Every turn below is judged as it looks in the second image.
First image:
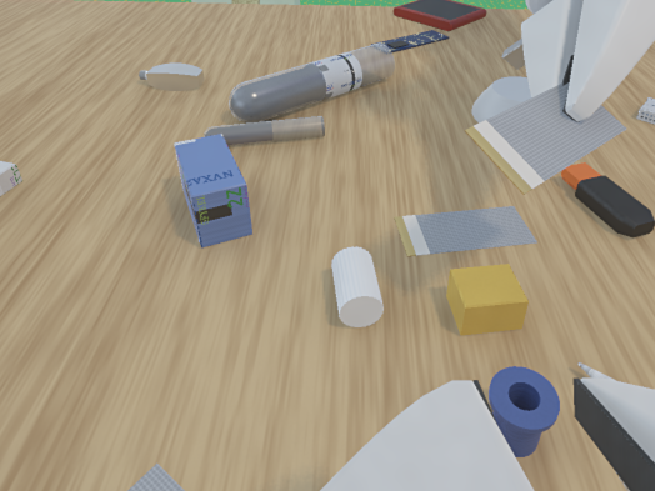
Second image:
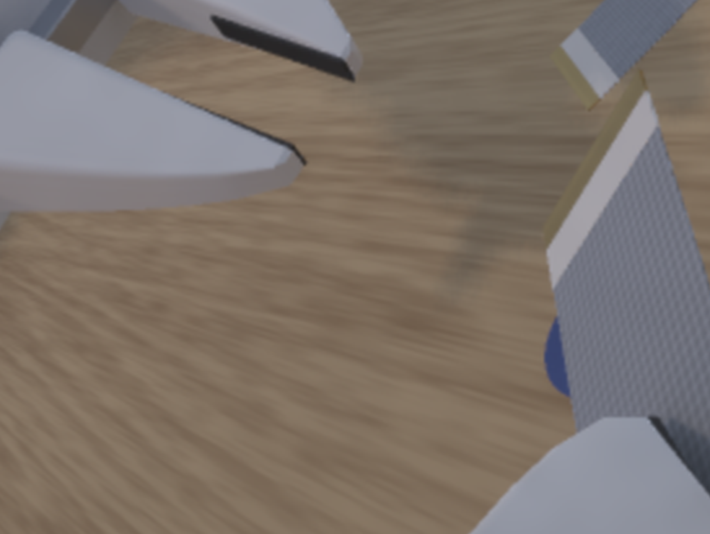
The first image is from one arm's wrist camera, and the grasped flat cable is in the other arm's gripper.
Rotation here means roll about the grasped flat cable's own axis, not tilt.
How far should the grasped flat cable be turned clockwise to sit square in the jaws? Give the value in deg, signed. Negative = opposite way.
-21.3
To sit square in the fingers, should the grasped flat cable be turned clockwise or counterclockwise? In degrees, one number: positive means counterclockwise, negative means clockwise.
+21.3
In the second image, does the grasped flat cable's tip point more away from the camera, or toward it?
away
